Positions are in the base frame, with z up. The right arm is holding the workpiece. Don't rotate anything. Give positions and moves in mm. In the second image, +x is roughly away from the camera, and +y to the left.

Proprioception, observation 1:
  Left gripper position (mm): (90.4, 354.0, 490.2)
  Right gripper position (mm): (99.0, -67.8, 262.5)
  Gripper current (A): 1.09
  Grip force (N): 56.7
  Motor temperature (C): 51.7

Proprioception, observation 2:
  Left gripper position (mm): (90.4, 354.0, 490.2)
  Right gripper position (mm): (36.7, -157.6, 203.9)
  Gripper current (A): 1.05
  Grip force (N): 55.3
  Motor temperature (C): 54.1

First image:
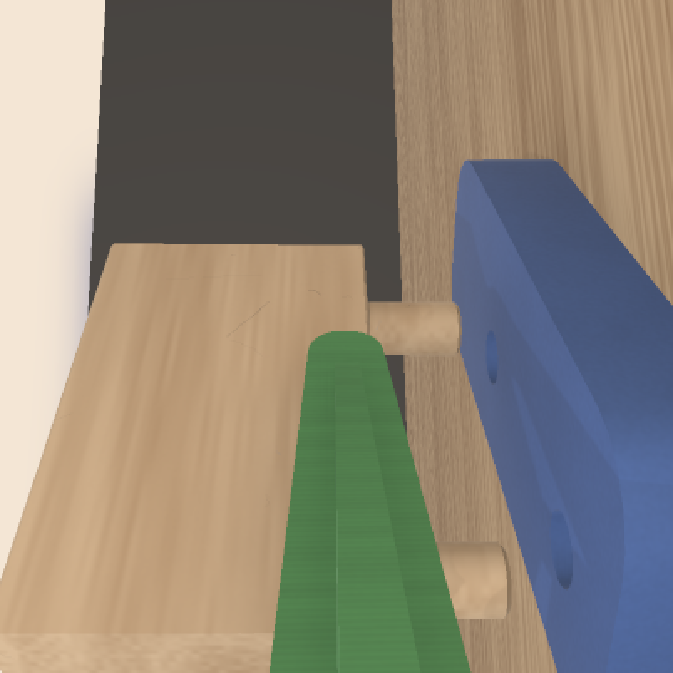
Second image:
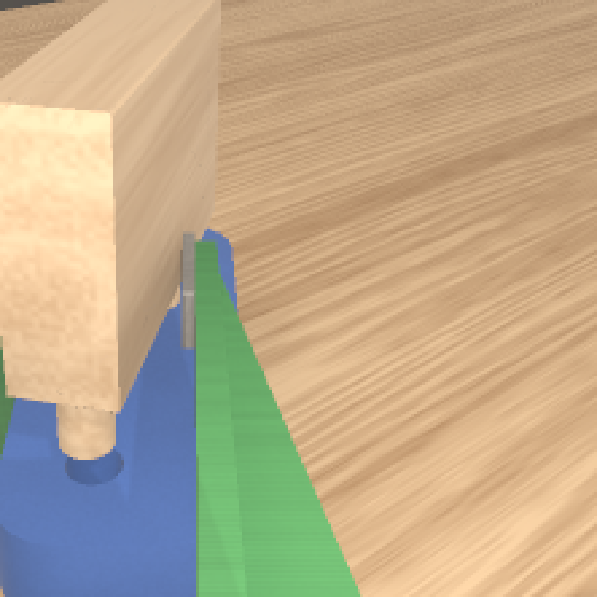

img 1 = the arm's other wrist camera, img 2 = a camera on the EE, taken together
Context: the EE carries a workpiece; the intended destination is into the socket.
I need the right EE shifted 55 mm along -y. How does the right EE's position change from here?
(0.0, -55.0, 0.0)
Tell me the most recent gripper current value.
1.05 A
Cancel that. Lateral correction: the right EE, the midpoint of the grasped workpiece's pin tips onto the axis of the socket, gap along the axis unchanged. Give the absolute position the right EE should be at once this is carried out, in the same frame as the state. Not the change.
(41.6, -153.2, 203.9)
